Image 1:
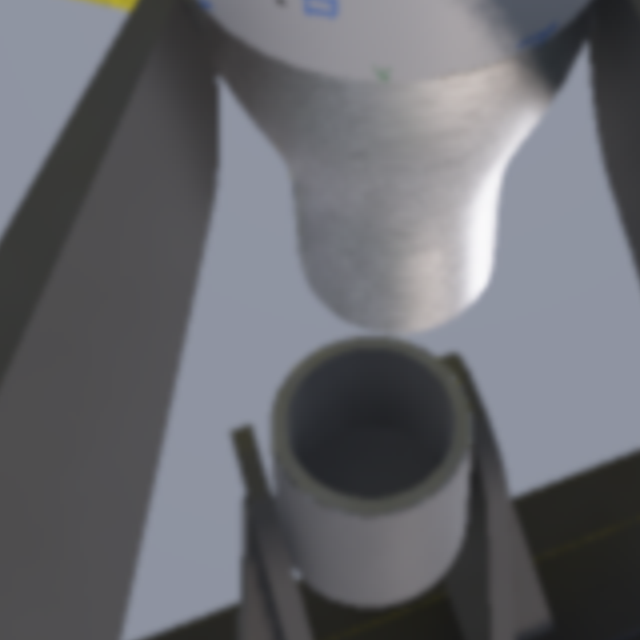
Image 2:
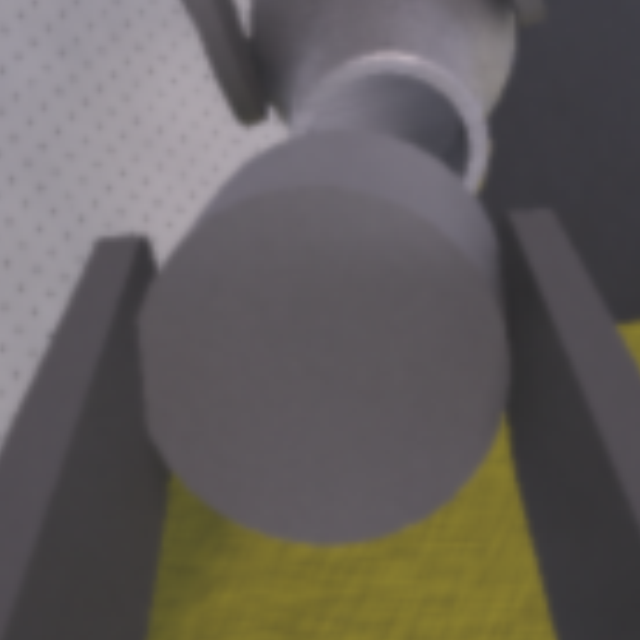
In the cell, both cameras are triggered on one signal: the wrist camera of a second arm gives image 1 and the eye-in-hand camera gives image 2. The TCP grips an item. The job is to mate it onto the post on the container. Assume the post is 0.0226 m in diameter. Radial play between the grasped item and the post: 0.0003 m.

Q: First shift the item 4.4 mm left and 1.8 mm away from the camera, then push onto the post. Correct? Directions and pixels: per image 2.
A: No. That move goes the wrong way. Tilt the item's back end 4° right and 9° away from the camera, pivoting on its leading end. Shift the item 4.4 mm right and 1.8 mm away from the camera. Then slide it straight on.
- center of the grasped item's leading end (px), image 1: (370, 419)
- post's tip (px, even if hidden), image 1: (395, 245)
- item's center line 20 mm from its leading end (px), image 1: (371, 500)
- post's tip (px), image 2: (387, 152)
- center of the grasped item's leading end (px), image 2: (344, 284)
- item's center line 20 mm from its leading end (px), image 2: (323, 358)
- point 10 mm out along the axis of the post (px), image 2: (389, 184)
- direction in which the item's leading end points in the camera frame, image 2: [0.09, -0.24, 0.97]
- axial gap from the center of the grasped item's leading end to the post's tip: 39.5 mm
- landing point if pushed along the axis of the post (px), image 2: (347, 137)
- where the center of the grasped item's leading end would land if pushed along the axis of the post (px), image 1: (365, 271)
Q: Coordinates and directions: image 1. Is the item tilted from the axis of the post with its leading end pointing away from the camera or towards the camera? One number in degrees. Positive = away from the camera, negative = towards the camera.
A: +9
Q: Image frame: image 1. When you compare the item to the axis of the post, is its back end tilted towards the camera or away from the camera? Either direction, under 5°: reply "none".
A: towards
